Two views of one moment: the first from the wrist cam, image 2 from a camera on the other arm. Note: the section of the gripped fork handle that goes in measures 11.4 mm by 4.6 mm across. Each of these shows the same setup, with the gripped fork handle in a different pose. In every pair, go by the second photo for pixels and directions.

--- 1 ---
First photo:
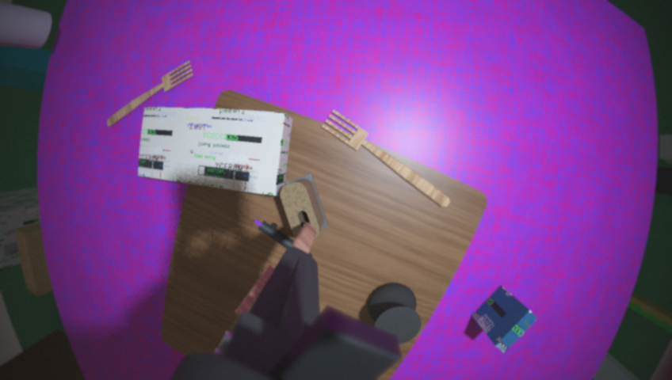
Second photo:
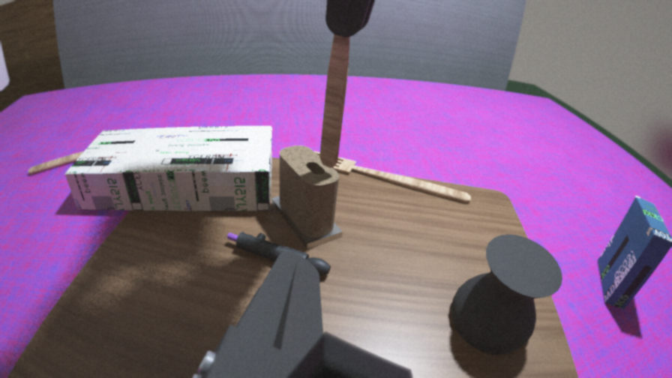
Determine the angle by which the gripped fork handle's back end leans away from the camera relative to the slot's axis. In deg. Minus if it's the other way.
0
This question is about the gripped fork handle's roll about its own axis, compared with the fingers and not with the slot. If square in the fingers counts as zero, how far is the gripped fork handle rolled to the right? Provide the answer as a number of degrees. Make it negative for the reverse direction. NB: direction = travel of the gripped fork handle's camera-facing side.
-15
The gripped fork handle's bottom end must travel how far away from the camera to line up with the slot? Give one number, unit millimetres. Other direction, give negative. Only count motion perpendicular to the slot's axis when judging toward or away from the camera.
+3.4
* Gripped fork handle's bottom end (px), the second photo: (327,165)
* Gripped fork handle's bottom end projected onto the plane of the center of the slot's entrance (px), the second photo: (327,172)

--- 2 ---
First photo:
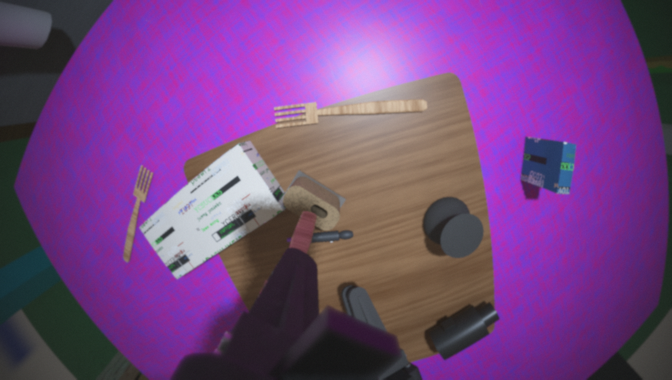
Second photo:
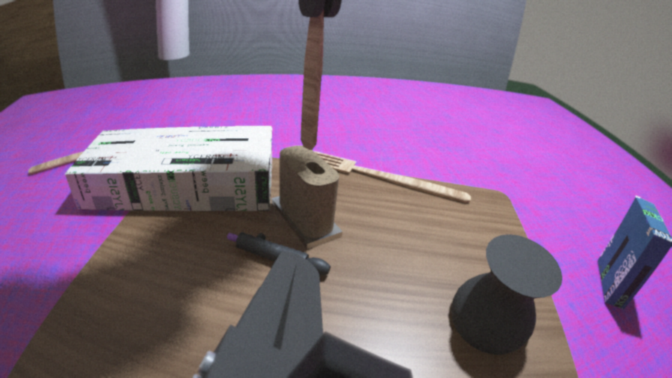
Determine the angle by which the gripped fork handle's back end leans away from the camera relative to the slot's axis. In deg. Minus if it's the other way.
0
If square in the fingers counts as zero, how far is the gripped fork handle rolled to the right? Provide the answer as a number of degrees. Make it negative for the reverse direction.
+16
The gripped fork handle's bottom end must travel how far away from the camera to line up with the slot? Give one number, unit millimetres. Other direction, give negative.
-4.1
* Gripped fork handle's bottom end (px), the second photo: (308,147)
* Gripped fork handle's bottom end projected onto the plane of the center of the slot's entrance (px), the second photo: (307,163)

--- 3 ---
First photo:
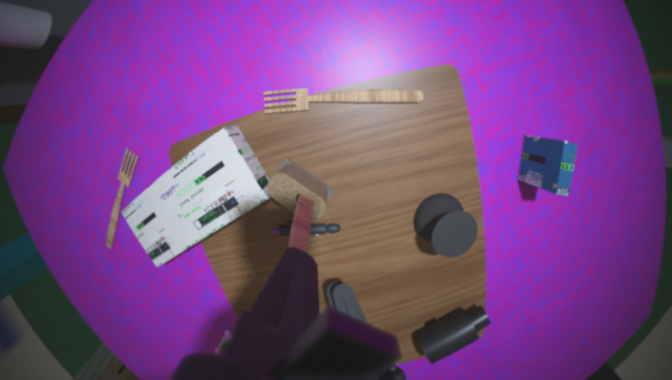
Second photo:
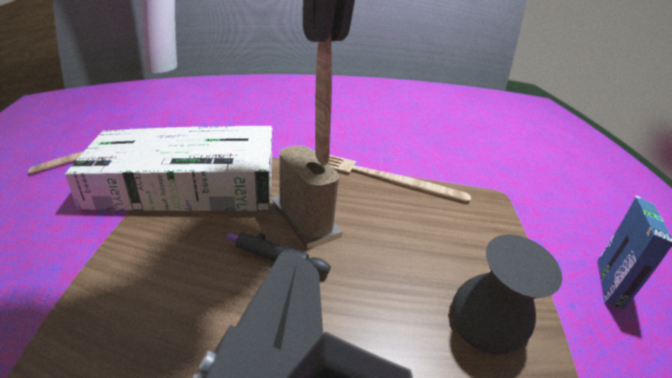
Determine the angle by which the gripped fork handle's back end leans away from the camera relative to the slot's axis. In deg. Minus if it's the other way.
-10
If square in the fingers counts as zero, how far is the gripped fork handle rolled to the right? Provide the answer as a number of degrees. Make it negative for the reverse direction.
0
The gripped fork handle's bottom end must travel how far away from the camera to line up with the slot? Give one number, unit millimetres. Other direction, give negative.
-3.1
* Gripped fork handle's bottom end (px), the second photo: (322,162)
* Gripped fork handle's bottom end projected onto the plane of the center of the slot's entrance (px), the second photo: (321,165)

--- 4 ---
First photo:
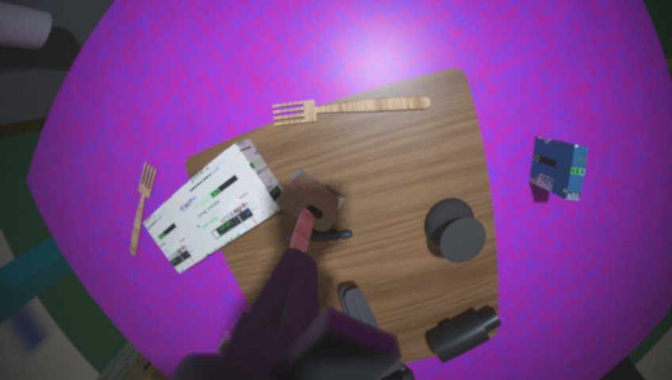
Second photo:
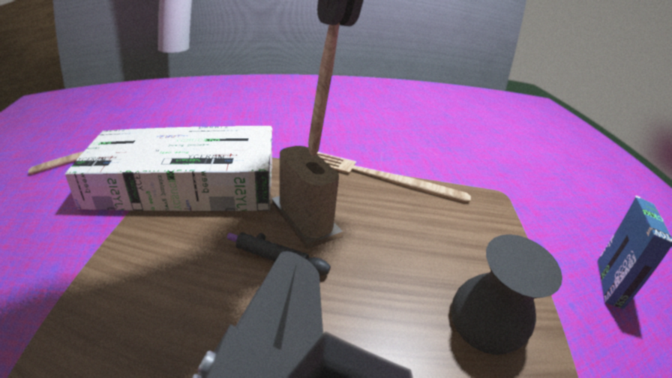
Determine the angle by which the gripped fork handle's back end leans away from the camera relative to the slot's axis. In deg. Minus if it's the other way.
0
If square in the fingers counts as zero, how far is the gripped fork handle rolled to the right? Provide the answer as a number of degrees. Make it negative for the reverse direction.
-14
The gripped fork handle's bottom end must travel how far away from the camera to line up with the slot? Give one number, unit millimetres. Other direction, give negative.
-3.5
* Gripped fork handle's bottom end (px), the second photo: (312,152)
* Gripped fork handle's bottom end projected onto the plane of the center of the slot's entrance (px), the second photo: (311,164)

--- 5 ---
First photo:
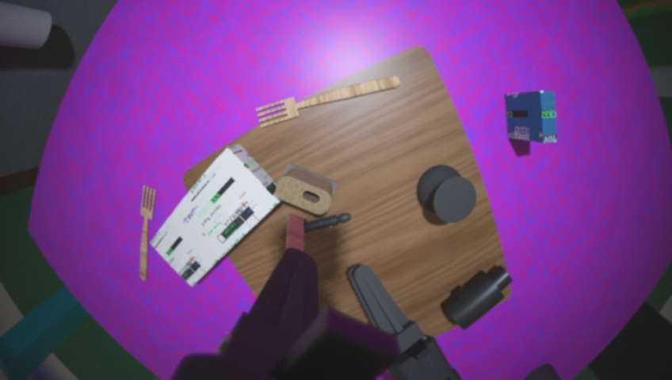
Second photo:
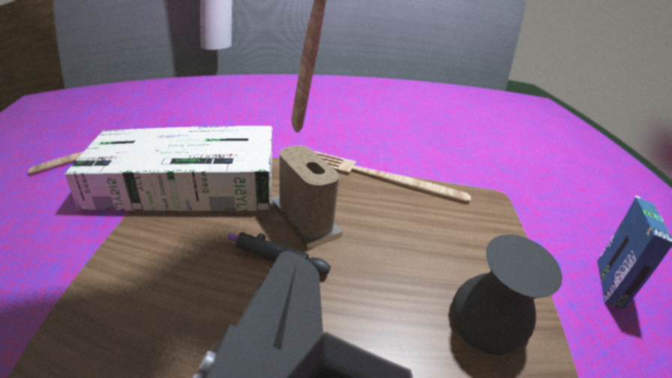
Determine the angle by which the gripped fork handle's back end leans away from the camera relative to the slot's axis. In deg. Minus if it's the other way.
-4
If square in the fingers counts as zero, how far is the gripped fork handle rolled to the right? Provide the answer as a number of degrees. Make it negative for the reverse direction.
0
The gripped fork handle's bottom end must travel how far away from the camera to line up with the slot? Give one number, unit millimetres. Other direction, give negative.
+0.9
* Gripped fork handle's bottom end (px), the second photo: (295,129)
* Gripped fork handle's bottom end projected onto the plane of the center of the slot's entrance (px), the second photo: (294,167)

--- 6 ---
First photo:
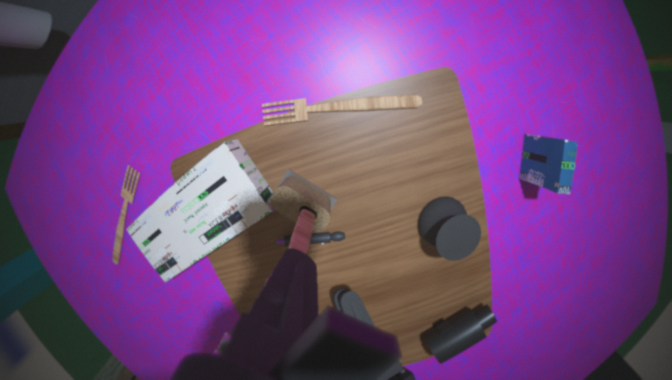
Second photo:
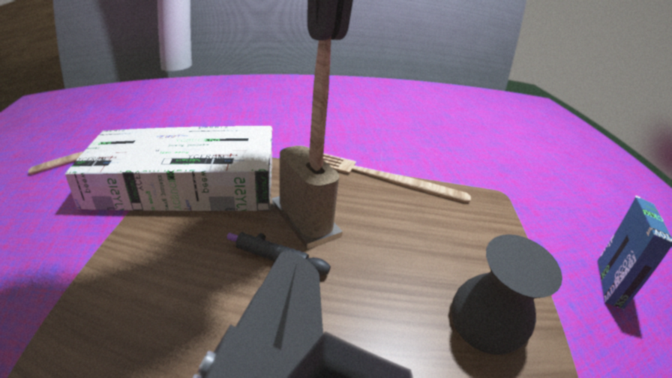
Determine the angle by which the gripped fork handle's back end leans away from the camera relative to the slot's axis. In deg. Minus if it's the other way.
0
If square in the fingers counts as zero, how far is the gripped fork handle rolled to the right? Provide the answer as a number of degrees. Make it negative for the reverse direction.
0
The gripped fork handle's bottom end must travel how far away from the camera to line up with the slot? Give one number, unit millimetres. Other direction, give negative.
0.0
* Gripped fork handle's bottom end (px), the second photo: (315,167)
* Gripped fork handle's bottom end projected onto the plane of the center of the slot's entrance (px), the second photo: (315,168)
